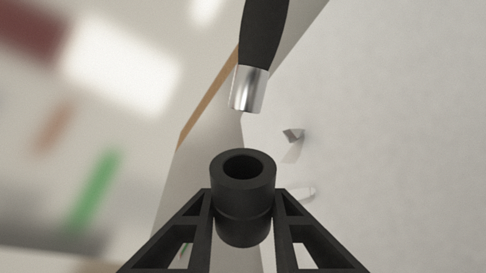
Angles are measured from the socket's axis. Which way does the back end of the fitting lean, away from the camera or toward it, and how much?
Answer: Away from the camera, 17 degrees.
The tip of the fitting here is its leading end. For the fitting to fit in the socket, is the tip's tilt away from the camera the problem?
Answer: No
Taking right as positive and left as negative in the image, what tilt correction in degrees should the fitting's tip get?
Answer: 12°
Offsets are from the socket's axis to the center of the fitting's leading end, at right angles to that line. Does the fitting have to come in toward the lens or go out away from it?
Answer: in
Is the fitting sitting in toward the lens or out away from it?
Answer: out
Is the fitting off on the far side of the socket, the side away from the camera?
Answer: Yes
